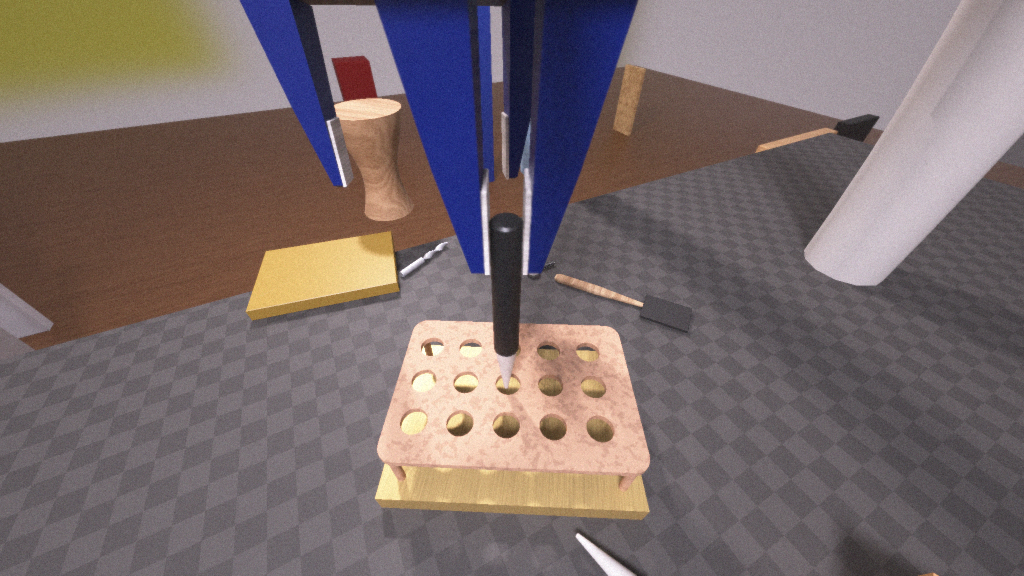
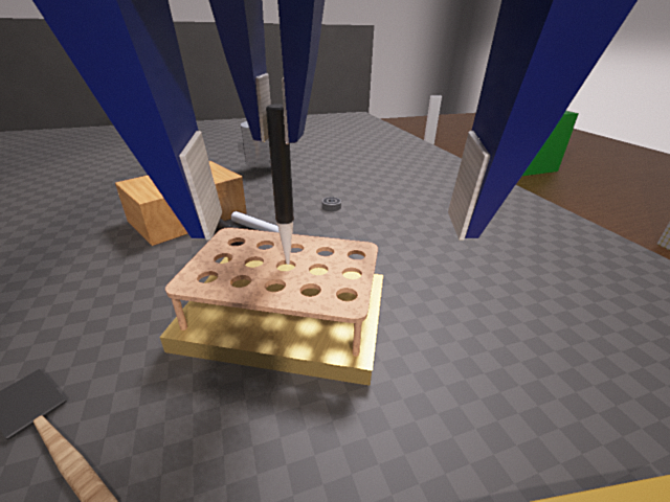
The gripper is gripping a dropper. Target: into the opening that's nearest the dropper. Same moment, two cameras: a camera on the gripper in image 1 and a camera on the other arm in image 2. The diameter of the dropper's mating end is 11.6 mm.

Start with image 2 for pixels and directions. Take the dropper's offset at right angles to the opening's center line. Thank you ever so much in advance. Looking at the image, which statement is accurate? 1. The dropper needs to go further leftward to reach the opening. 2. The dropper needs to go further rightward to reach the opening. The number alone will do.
1
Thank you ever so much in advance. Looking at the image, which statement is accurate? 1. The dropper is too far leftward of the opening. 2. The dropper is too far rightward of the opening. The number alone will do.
2
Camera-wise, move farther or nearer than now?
Nearer
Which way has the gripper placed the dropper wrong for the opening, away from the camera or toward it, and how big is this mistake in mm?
Away from the camera, 2 mm.
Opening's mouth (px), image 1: [508, 383]
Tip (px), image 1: [506, 386]
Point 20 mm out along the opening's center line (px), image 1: [508, 363]
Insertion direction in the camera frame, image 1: [0.00, 0.74, 0.68]
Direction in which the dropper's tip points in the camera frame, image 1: [0.00, 0.74, 0.67]
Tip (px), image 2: [288, 263]
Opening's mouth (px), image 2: [285, 265]
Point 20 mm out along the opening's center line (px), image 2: [284, 241]
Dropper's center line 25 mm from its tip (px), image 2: [285, 234]
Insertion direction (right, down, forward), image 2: [-0.01, 0.85, 0.53]
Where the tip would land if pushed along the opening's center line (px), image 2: [288, 263]
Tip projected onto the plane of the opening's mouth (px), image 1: [506, 386]
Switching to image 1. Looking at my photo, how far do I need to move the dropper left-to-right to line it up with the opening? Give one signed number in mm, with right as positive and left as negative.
+1 mm
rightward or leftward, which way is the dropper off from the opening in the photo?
leftward
